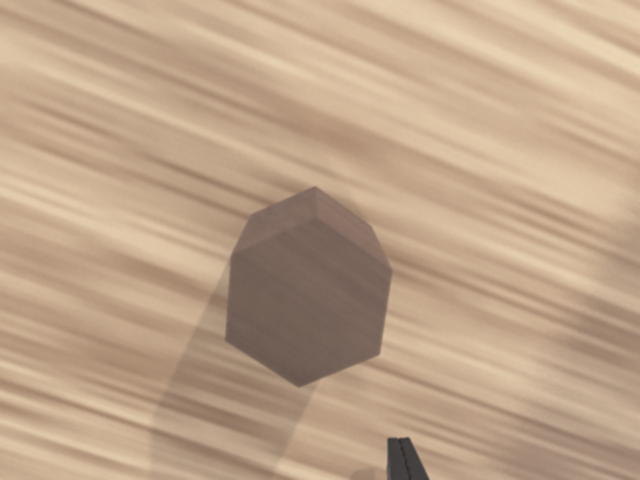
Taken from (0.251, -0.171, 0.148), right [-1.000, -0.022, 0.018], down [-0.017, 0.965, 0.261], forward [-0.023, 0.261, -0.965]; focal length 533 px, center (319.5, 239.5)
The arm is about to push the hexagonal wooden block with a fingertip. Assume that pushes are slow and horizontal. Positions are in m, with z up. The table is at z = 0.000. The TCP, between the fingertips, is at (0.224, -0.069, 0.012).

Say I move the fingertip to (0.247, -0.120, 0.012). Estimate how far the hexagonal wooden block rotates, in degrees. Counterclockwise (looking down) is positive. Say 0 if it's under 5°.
0
